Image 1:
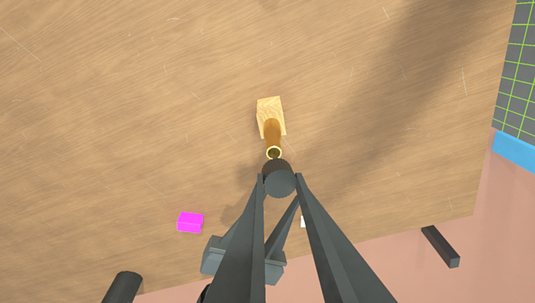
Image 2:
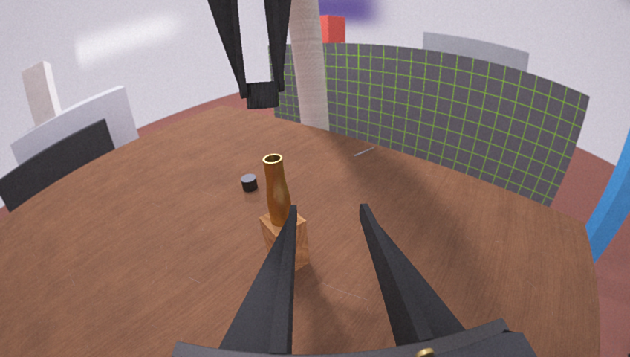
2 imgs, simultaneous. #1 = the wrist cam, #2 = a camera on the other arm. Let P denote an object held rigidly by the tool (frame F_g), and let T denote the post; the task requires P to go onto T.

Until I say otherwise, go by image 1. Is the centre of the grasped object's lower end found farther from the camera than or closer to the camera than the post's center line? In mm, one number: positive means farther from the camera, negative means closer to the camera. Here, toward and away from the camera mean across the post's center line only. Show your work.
Image 1: leading end at (276, 171), post at (273, 153)
Image 2: leading end at (263, 107), post at (272, 158)
Let g be the gap along the axis, d the offset away from image 1's camera, and s the offset to the right in image 1
s ≈ 0.7 mm
In image 1 it looks 13.0 mm out along the axis: 0.54 g + 0.84 d = 13.0
In image 2 it looks 34.5 mm out along the axis: 0.89 g - 0.43 d + 0.16 s = 34.5
Solving: g = 35.2 mm, d = -7.1 mm
So: -7.1

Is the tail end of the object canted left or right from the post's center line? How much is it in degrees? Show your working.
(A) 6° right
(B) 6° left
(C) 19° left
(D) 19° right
Leading end at (276, 171)
10 mm back along its center line: (278, 178)
If it were straight, that would be at (277, 180)
The difference has a component of 1.7 px right
At about 1.51 px/mm, that's 1.7 / 1.51 = 1.1 mm
Its tail end leans asin(1.1 / 10) = 6° that way, so its leading end points left
So: A

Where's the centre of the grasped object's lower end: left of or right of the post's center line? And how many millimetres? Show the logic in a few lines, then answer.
Leading end at (276, 171), post at (273, 153)
Gap along the axis ≈ 35.2 mm
Pushed straight on, it lands at (274, 146)
Its miss has a component of 0.8 px right
Scale that way ≈ 1.16 px/mm
Offset = 0.8 / 1.16 = 0.7 mm
So: 0.7 mm right

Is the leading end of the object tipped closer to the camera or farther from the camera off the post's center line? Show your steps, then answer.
If it were straight, the object would be seen about 38° from end-on
It's seen about 30° from end-on
Its tail end leans 38 - 30 = 8° closer to the camera, so its leading end points farther from the camera
So: farther
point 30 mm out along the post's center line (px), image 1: (275, 174)
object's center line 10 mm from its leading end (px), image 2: (262, 92)
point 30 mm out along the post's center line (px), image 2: (267, 117)
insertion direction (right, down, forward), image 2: [0.04, 0.84, 0.54]
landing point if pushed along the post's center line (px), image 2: (269, 154)

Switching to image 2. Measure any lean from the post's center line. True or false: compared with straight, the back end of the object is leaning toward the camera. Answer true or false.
false

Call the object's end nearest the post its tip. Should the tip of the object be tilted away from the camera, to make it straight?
Yes

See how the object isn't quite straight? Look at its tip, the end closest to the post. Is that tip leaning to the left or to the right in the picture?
Left

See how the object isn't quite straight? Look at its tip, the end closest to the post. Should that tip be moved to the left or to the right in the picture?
Right
